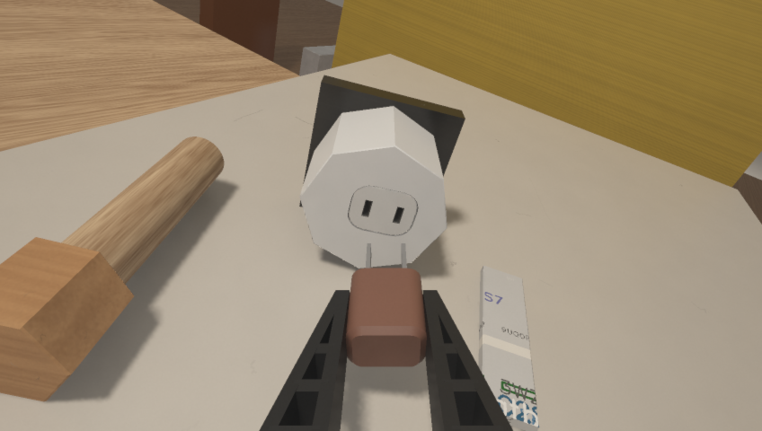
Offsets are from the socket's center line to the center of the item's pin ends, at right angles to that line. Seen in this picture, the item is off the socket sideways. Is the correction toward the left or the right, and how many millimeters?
Toward the left, 1.4 mm

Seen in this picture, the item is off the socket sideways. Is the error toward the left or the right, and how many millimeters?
Toward the right, 1.4 mm

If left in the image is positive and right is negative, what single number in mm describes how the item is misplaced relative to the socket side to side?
-1.4 mm

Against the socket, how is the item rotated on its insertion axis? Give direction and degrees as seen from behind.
Anticlockwise 15°

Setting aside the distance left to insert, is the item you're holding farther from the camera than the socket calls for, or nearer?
Farther

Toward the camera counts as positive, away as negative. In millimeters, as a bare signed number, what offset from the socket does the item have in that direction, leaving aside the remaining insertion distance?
-7.4
